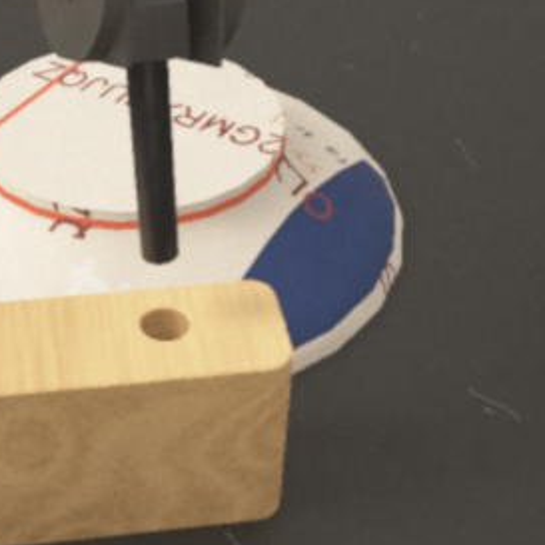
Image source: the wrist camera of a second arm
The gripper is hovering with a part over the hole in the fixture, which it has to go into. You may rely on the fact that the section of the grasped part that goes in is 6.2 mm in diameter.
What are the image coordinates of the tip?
(159, 252)

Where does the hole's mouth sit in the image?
(165, 323)

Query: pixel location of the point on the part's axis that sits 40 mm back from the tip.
(144, 29)

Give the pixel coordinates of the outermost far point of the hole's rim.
(165, 306)

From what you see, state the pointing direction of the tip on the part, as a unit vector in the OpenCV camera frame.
[0.04, 0.76, 0.65]

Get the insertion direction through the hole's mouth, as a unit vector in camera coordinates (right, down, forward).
[-0.01, 0.77, 0.64]

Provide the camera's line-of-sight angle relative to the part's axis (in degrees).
50.6°

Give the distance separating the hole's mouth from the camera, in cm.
20.2 cm

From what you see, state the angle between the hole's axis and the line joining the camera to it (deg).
48.1°

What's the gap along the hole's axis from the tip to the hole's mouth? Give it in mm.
13.4 mm

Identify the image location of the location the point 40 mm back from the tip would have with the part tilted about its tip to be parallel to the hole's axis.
(159, 26)

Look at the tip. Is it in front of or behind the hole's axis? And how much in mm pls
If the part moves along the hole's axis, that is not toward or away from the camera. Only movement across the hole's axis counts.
Behind, 1.9 mm

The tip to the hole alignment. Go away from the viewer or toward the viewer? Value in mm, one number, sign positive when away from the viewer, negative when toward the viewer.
-1.9

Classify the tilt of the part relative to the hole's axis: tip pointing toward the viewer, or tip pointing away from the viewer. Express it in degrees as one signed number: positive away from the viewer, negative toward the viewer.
+0.9

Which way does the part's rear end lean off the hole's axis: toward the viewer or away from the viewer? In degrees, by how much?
Toward, 0.9°

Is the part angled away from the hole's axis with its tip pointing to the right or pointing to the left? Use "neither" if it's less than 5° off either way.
neither

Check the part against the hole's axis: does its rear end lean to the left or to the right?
Left

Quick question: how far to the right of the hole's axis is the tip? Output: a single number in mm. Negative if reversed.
-0.9
